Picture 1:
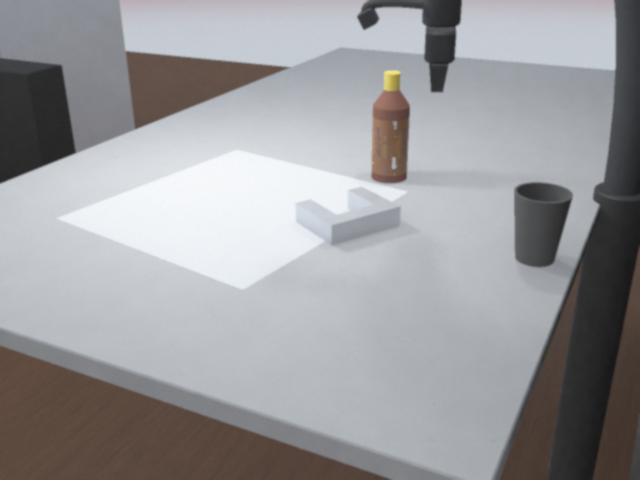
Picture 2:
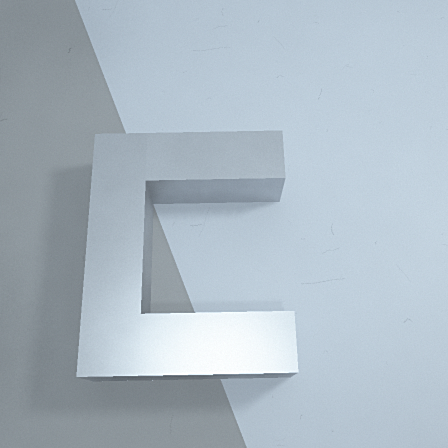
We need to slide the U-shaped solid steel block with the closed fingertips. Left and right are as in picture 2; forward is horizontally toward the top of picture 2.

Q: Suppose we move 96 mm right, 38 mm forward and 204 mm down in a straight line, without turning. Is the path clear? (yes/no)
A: no
